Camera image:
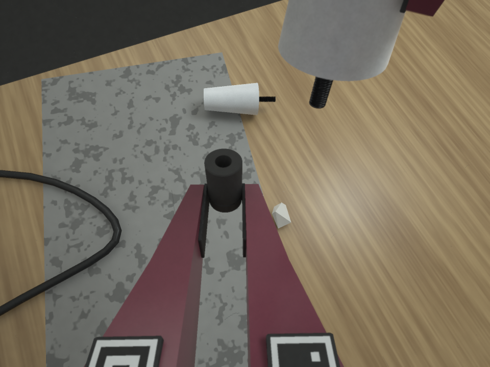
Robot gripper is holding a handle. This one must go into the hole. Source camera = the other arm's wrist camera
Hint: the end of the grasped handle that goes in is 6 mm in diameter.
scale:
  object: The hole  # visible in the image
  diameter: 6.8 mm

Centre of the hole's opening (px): (223, 161)
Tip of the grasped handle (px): (317, 103)
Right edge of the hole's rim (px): (231, 162)
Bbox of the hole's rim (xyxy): [214, 155, 231, 167]
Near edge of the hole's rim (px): (221, 167)
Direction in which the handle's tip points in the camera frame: [-0.04, 0.62, 0.78]
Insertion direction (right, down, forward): [-0.02, 0.62, 0.78]
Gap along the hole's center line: 23.8 mm
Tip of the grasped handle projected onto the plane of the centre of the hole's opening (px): (304, 151)
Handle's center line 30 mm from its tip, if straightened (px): (341, 10)
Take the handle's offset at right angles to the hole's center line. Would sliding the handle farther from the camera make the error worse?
Yes
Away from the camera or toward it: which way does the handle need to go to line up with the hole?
toward
